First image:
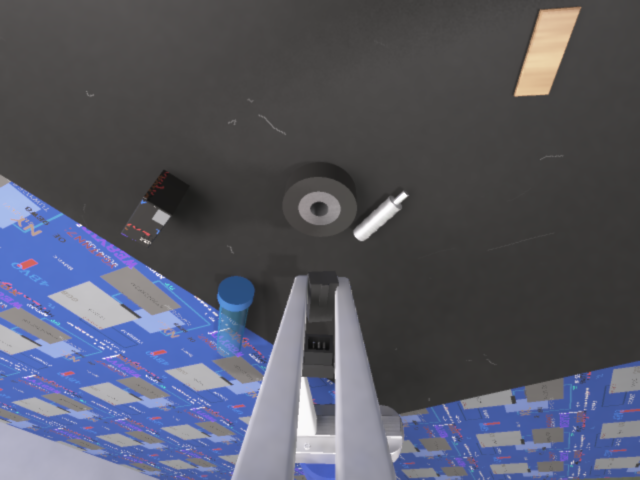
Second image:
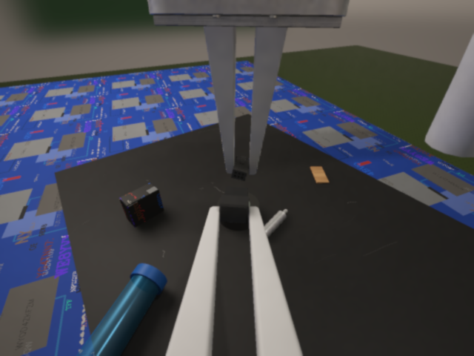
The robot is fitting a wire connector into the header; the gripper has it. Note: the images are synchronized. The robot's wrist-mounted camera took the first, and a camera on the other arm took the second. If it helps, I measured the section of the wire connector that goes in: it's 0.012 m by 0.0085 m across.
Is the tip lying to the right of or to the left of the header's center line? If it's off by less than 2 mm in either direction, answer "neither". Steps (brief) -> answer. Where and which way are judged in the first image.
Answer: Tip at (318, 315), header at (318, 343)
Gap along the axis ≈ 25.0 mm
Pushed straight in, it lands at (317, 345)
Its miss has a component of 1.3 px left
Scale that way ≈ 1.77 px/mm
Offset = 1.3 / 1.77 = 0.7 mm
=> neither

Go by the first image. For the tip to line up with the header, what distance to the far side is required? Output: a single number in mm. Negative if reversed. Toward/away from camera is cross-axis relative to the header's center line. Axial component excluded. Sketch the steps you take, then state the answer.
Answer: The first image: tip at (318, 315), header at (318, 343)
The second image: tip at (238, 175), header at (236, 194)
Let g be the gap along the axis, d the offset away from the first image's camera, and s the offset to the right in the first image
s ≈ -0.8 mm
In the first image it looks 13.6 mm out along the axis: 0.59 g + 0.81 d = 13.6
In the second image it looks 15.4 mm out along the axis: 0.57 g - 0.81 d + 0.1 s = 15.4
Solving: g = 25.1 mm, d = -1.5 mm
=> 1.5

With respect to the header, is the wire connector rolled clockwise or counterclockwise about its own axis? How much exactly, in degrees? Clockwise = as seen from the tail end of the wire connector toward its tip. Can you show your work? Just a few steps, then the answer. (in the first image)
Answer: Across its tip, its midline runs from (307, 316) to (330, 315)
Matched to the header, that would run from (307, 314) to (330, 316)
So it's rolled about 11° counterclockwise
=> Counterclockwise, 11 degrees

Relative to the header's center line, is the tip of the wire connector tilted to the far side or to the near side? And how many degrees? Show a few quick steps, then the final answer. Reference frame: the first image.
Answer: Tip at (318, 315)
20 mm back along its center line: (322, 287)
If it were straight, that would be at (320, 288)
The difference has a component of 1.1 px to the far side
At about 1.48 px/mm, that's 1.1 / 1.48 = 0.7 mm
Its tail end leans asin(0.7 / 20) = 2° that way, so its tip points to the near side
=> Near side, 2 degrees

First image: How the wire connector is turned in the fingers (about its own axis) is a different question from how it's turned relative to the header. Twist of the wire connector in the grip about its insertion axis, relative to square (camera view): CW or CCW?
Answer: CCW

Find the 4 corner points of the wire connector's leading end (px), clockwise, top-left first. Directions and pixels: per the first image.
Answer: (306, 310), (328, 308), (331, 321), (308, 322)

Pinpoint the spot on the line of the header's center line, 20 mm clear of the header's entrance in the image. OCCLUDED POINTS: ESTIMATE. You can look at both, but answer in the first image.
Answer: (320, 320)

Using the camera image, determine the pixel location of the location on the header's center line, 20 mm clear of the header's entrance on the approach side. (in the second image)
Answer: (239, 179)

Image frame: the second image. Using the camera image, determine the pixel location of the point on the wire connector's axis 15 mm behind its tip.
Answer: (241, 167)

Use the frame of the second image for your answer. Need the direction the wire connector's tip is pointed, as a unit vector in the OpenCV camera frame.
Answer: [-0.15, 0.49, -0.86]

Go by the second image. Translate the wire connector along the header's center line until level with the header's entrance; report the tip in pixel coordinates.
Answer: (235, 192)
